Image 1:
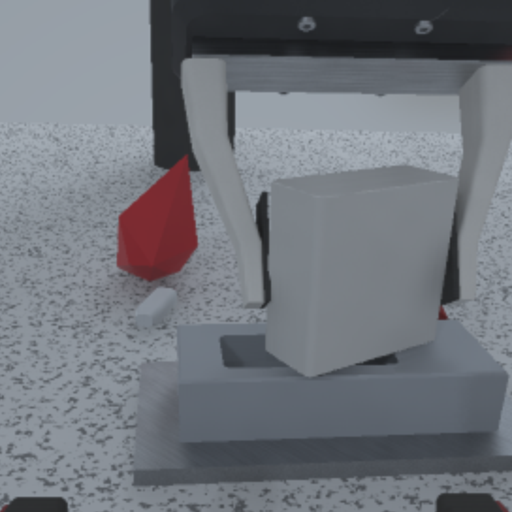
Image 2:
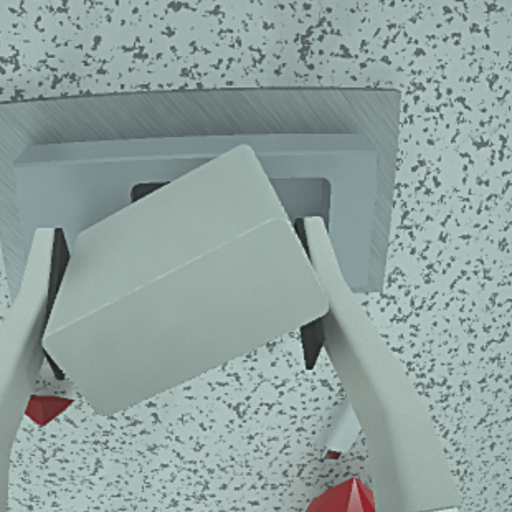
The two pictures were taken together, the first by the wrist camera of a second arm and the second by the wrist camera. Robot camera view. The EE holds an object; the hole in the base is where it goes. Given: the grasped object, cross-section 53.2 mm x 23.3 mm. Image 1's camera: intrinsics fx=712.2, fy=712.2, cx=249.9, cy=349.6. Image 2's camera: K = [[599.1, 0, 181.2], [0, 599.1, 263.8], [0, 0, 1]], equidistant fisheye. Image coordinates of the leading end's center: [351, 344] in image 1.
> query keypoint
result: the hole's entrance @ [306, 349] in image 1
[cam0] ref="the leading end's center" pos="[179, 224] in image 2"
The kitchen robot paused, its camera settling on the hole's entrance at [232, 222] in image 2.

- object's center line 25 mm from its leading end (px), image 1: [359, 269]
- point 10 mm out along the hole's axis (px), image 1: [308, 320]
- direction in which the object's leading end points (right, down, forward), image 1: [-0.03, 0.90, 0.43]
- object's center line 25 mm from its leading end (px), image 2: [181, 265]
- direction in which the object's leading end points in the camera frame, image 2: [-0.02, -0.43, 0.90]
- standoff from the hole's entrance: 0.002 m
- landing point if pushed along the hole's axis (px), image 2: [179, 222]
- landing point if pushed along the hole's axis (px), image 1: [351, 348]
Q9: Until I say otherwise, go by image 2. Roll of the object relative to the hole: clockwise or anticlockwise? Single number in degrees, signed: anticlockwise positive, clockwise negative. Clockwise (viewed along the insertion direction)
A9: 27
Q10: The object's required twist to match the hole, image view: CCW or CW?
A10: CW
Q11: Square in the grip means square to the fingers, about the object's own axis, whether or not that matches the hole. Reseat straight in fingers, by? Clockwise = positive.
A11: +27°
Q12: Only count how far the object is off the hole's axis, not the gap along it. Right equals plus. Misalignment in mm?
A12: -14 mm
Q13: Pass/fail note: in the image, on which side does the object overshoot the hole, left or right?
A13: Left
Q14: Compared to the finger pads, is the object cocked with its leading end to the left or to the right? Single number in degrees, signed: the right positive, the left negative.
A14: 0
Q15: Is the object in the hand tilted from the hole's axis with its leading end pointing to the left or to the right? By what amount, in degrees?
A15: 0 degrees
